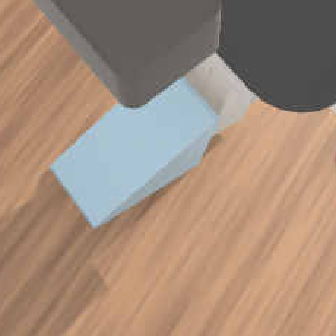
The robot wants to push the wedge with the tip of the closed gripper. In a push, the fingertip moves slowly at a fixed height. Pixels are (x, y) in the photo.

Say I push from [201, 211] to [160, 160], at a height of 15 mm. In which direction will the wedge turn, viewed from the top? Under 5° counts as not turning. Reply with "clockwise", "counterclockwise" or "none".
none
